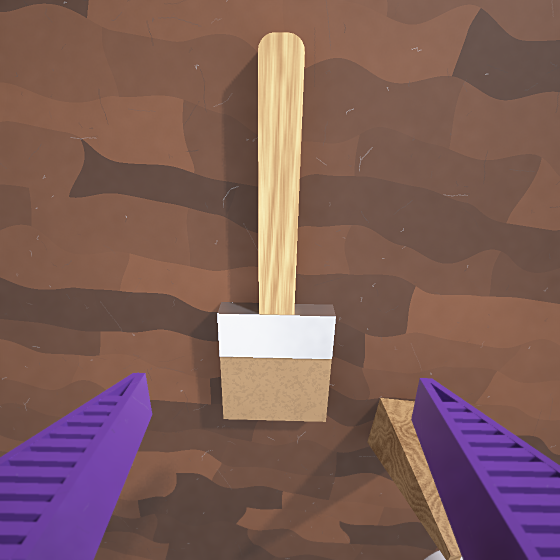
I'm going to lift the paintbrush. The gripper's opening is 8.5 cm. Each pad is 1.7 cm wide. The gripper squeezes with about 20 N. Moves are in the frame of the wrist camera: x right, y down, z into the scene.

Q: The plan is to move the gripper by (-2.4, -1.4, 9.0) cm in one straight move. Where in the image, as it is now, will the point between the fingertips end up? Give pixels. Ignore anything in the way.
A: (238, 320)

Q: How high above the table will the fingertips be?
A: -0.5 cm

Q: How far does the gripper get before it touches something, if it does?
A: About 7.6 cm
